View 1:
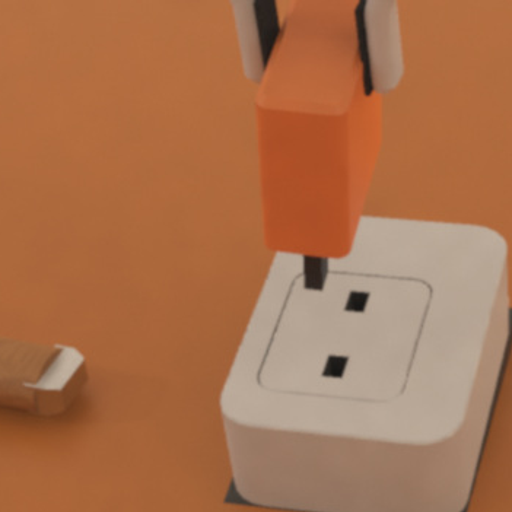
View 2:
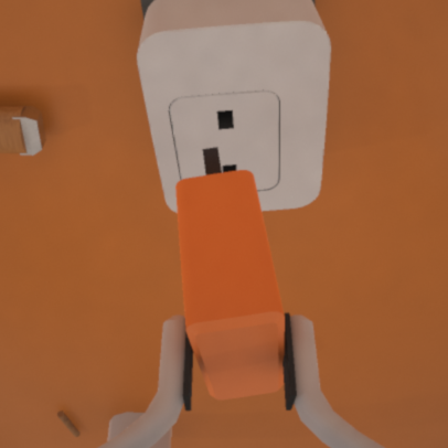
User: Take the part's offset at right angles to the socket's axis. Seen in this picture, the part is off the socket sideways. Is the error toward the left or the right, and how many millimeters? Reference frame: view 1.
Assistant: Toward the left, 2.3 mm
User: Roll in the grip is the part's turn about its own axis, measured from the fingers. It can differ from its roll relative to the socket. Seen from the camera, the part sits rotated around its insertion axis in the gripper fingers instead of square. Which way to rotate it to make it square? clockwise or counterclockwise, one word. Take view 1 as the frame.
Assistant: clockwise
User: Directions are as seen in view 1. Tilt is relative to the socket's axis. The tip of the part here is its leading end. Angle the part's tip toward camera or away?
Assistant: toward
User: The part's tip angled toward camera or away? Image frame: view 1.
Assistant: away
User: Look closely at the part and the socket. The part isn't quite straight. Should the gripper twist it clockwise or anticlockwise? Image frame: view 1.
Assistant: clockwise
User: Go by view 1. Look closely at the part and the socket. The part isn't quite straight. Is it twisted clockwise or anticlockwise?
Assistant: anticlockwise
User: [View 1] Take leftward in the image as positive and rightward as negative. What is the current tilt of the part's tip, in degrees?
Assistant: 4°
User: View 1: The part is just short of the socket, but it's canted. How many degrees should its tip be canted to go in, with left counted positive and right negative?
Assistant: -4°
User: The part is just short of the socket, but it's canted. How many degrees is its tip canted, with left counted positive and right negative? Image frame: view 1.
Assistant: +4°
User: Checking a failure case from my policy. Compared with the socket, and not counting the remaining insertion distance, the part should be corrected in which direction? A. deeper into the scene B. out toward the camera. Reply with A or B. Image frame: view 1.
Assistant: B
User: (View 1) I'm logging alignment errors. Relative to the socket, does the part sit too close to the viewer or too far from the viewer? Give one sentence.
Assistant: It sits too far from the viewer.
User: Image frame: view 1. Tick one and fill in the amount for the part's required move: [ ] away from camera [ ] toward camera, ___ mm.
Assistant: Toward camera, 5.7 mm
